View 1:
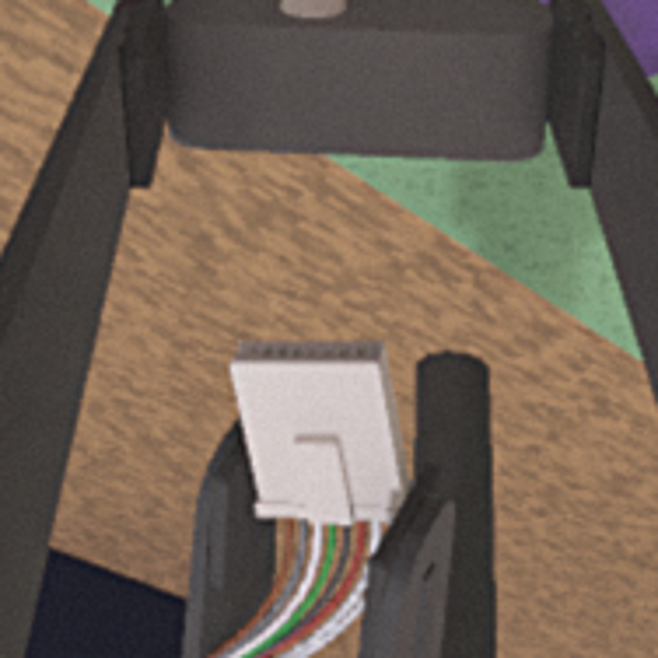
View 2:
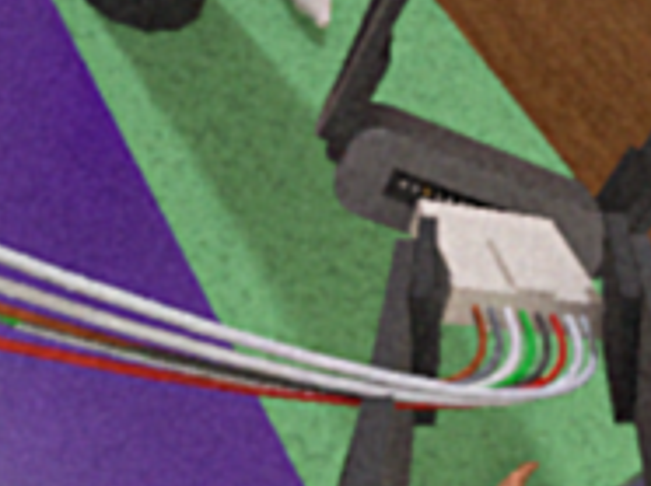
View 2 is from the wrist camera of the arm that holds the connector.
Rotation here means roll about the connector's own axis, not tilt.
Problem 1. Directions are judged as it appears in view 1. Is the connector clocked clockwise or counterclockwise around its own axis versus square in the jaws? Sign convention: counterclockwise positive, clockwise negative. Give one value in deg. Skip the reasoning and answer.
16.7

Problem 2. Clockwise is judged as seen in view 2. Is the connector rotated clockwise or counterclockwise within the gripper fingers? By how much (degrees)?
Clockwise, 16.7°

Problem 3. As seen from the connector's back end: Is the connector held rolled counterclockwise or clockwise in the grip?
Clockwise
